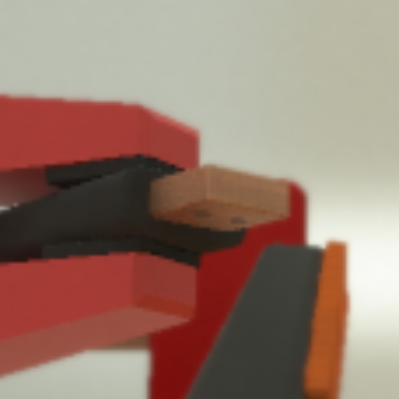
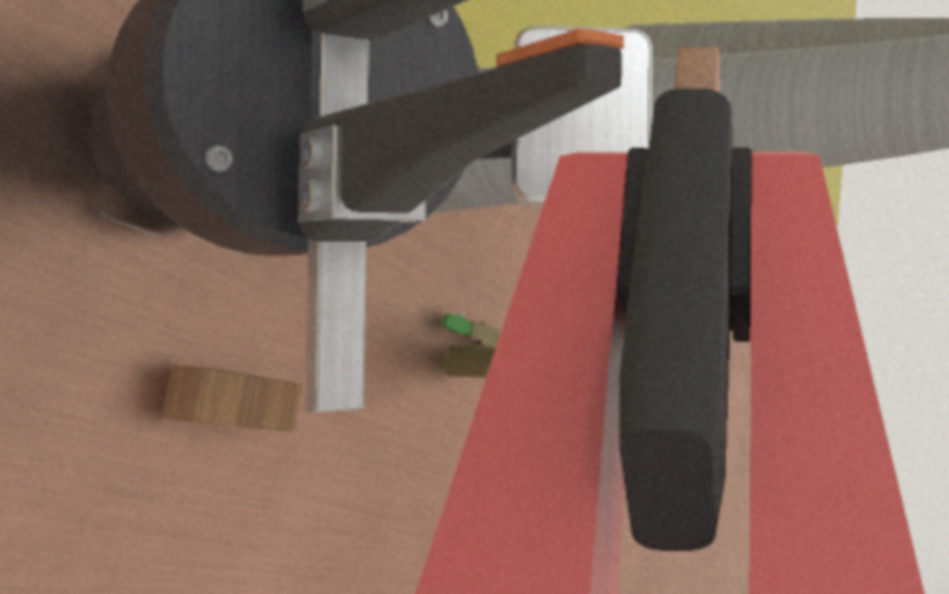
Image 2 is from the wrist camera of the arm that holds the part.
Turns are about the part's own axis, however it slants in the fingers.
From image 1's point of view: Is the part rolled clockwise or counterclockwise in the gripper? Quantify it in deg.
0°
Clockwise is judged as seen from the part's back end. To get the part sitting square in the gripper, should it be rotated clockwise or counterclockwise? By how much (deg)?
0°
